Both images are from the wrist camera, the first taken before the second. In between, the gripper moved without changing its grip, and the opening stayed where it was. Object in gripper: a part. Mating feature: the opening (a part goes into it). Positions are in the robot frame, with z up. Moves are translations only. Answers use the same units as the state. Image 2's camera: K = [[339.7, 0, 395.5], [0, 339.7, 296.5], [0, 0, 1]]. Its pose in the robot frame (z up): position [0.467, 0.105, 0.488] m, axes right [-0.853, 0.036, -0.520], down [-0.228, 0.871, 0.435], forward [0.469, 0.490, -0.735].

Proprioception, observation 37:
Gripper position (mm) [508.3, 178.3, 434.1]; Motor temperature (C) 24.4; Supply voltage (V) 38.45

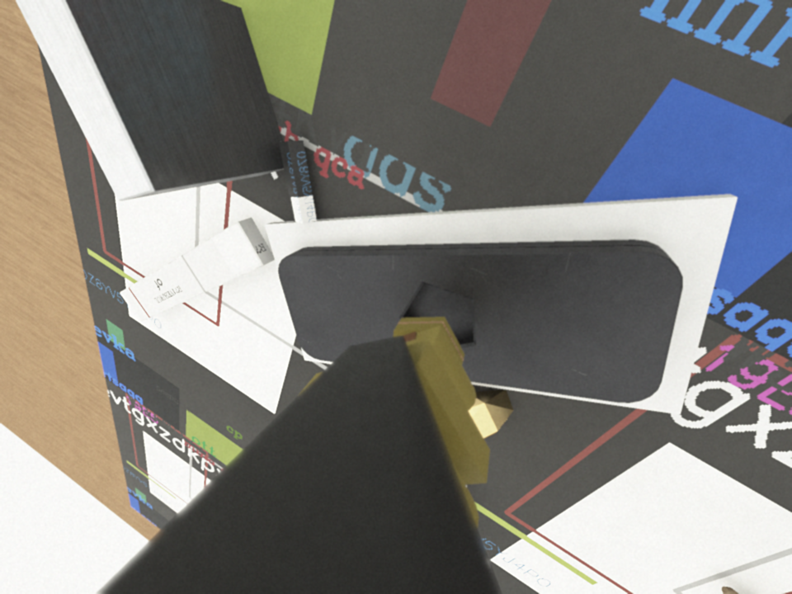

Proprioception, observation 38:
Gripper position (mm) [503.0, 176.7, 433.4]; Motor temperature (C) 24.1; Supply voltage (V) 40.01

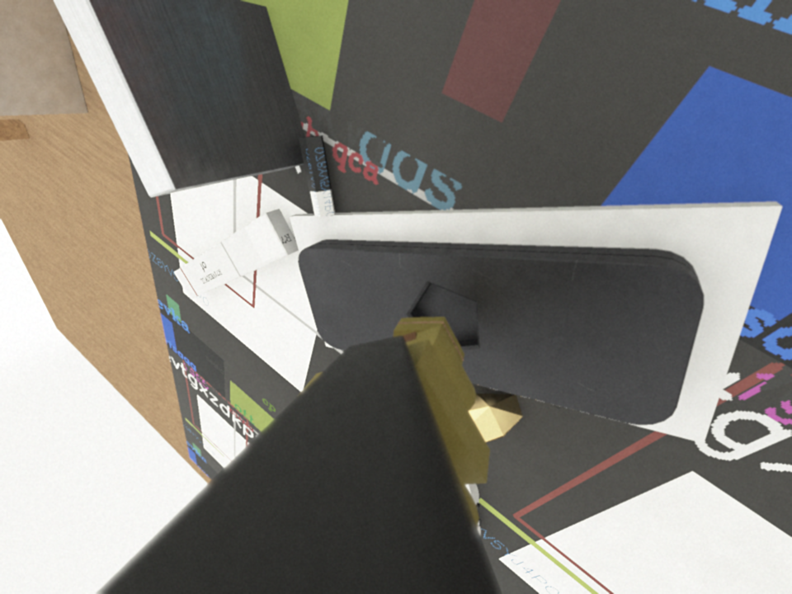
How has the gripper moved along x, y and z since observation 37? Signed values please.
[-5.3, -1.6, -0.7]

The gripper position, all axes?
[503.0, 176.7, 433.4]

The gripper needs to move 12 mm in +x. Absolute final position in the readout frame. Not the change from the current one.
[515.0, 176.7, 433.4]
